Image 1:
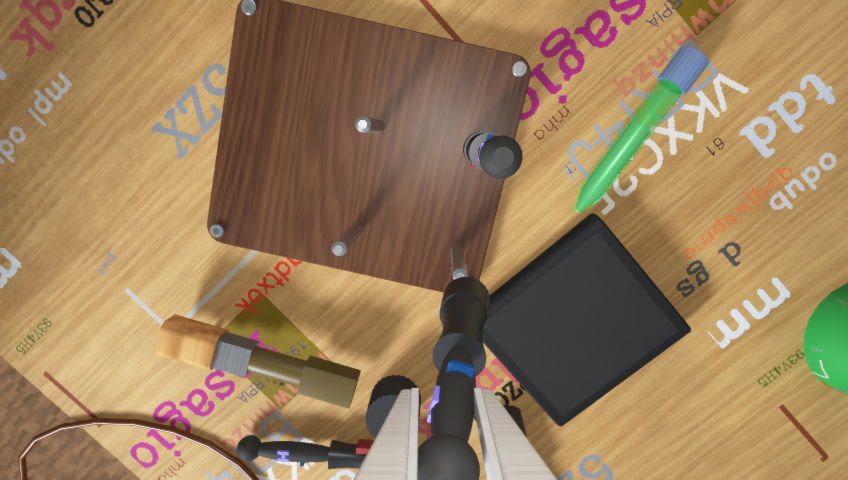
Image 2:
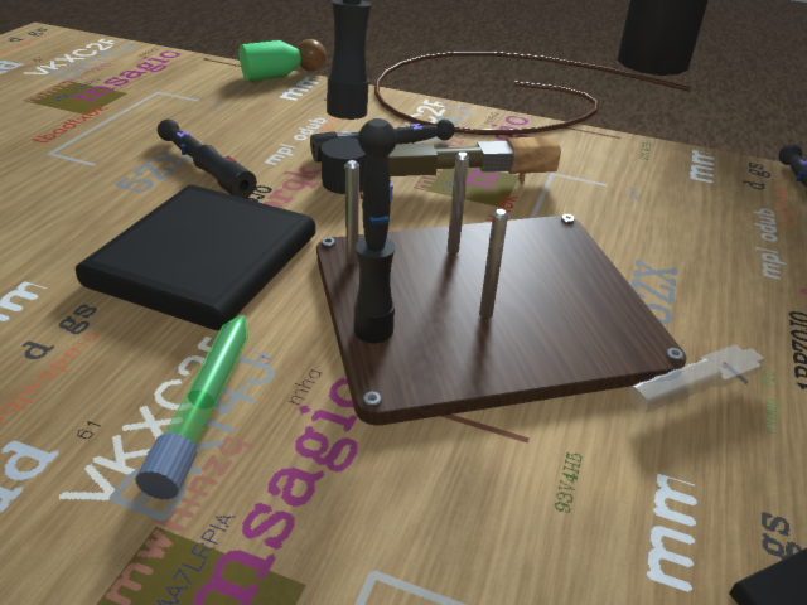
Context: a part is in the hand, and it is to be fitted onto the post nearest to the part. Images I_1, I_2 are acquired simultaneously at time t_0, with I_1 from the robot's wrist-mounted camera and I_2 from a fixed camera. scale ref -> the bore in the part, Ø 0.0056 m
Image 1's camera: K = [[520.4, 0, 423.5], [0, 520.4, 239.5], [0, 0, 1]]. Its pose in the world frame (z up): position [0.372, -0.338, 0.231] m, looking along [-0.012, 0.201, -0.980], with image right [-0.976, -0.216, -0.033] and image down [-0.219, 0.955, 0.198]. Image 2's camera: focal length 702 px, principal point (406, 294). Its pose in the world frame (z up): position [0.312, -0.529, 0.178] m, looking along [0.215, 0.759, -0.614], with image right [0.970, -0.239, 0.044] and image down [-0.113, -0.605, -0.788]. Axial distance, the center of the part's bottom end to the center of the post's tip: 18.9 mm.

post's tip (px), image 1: (460, 276)
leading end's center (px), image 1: (466, 298)
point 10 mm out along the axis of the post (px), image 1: (461, 284)
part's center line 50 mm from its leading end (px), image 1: (456, 384)
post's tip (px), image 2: (352, 162)
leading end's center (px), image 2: (346, 113)
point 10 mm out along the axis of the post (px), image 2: (352, 137)
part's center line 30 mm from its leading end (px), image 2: (350, 26)
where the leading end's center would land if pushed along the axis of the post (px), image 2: (347, 160)
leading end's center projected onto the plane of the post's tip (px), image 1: (463, 281)
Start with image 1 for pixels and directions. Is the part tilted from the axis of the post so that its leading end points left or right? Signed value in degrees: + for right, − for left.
6.0
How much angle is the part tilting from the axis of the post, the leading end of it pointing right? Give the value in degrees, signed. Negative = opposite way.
6.0
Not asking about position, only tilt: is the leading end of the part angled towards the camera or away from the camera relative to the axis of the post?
towards
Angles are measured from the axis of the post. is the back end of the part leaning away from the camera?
yes
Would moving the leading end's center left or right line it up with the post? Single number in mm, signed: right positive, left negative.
-0.9
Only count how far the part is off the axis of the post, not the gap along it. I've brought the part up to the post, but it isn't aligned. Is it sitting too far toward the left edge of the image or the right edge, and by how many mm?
The right edge, 0.9 mm
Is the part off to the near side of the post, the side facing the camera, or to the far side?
far
